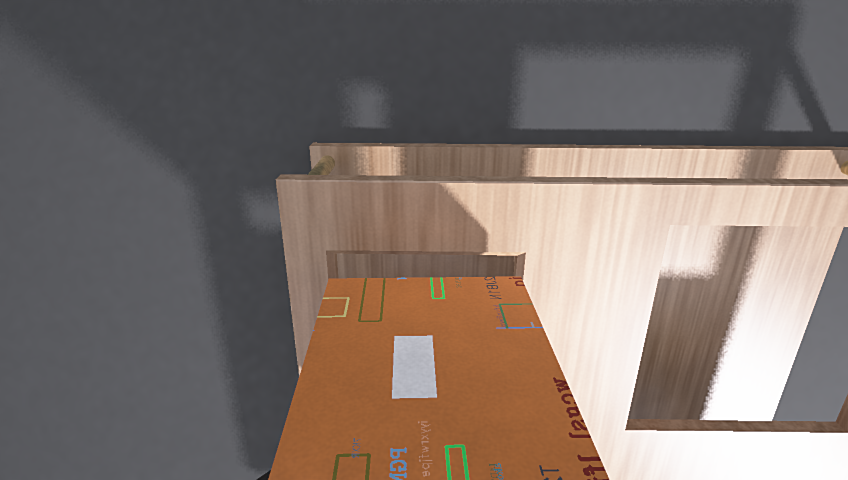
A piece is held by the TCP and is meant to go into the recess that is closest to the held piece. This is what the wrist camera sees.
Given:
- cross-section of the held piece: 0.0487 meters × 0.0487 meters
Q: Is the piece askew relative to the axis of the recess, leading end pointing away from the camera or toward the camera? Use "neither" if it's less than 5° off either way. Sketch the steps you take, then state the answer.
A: If it were straight, the piece would be seen about 37° from end-on
It's seen about 38° from end-on
Its tail end leans 38 - 37 = 1° away from the camera, so its leading end points toward the camera
Final answer: neither
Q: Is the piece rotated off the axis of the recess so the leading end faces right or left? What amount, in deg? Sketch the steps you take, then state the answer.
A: Leading end at [424, 354]
30 mm back along its center line: [429, 440]
If it were straight, that would be at [423, 438]
The difference has a component of 5.9 px right
At about 4.57 px/mm, that's 5.9 / 4.57 = 1.3 mm
Its tail end leans asin(1.3 / 30) = 2° that way, so its leading end points left
Final answer: left, 2°
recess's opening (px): [425, 335]
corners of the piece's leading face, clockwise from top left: [331, 279], [518, 277], [504, 418], [343, 421]
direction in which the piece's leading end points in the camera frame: [-0.03, -0.41, 0.91]
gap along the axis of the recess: 8.4 mm
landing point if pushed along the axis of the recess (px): [425, 336]
